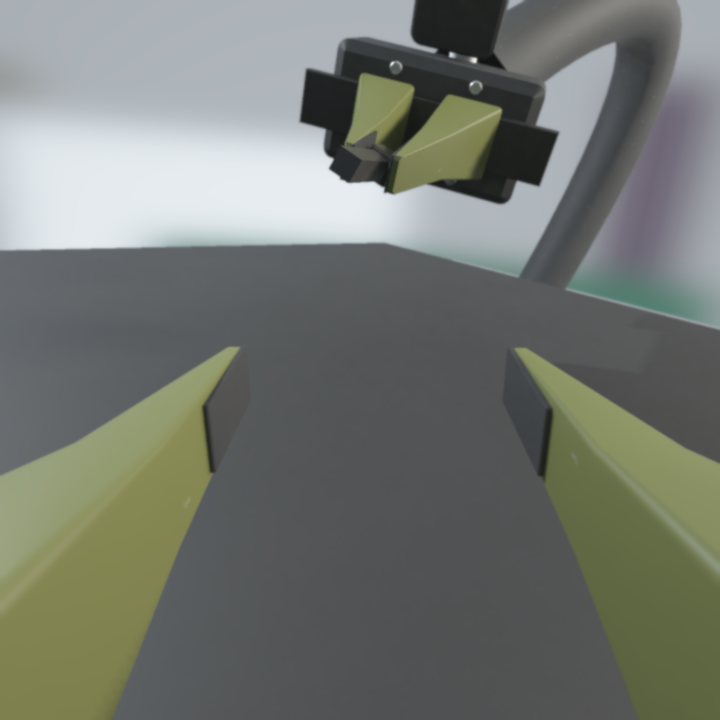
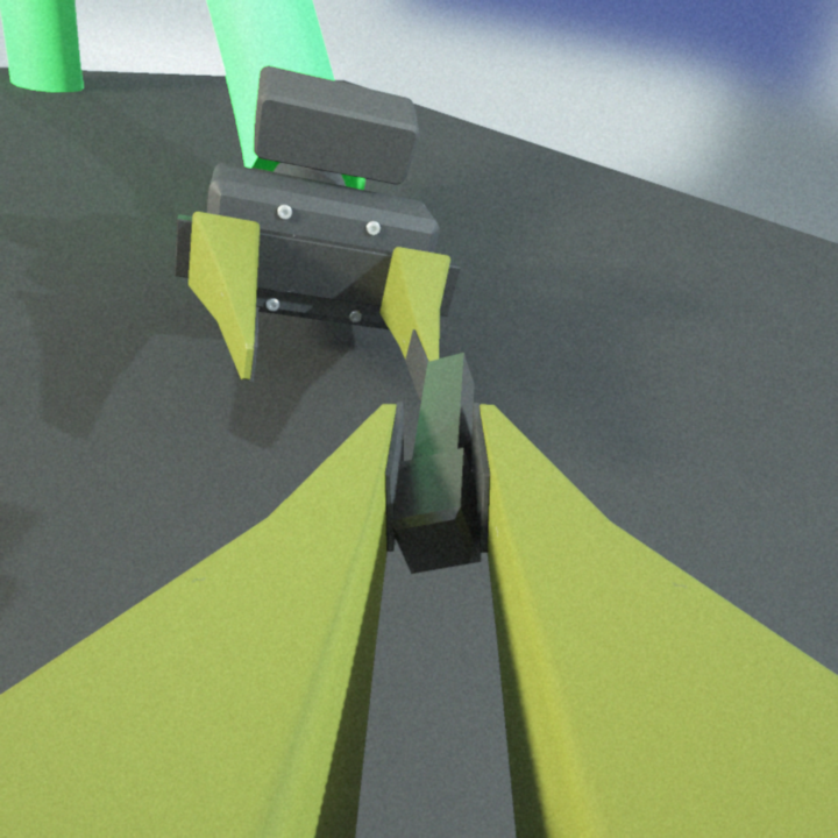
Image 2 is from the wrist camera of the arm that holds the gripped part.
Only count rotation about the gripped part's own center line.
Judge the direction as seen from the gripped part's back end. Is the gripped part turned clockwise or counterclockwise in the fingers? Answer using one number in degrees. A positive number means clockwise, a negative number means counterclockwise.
-18
